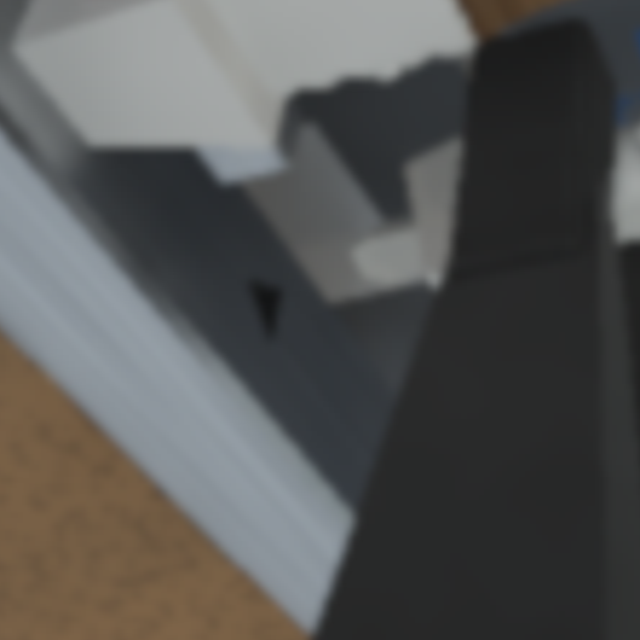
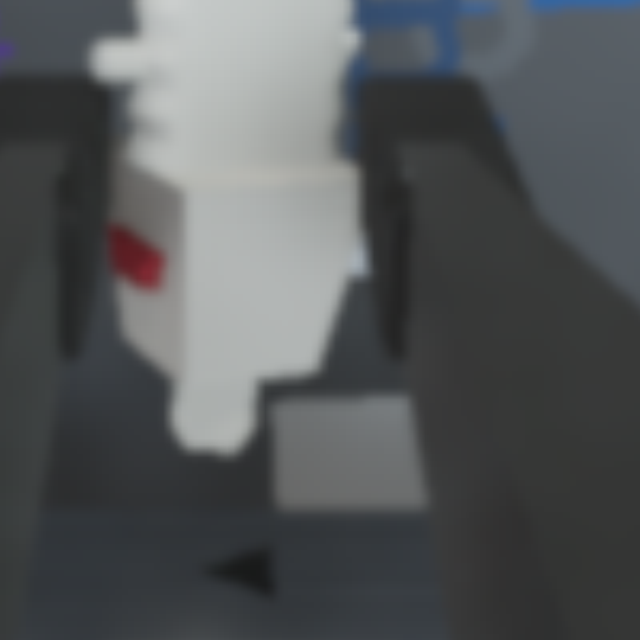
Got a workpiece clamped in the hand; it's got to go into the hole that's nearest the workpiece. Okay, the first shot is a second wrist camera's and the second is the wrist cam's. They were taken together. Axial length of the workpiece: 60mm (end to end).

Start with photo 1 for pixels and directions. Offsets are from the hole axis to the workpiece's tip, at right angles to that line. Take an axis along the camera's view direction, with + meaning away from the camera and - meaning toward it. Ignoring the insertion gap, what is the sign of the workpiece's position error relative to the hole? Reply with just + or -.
-

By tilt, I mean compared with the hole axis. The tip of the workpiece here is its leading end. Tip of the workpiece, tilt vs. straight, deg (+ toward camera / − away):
9°

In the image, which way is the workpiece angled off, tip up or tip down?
Tip down

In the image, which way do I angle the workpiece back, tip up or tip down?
Tip up

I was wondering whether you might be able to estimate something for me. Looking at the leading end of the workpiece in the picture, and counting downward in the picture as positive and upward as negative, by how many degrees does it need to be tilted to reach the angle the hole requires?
-3°

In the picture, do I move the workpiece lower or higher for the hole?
Move it lower in the picture.
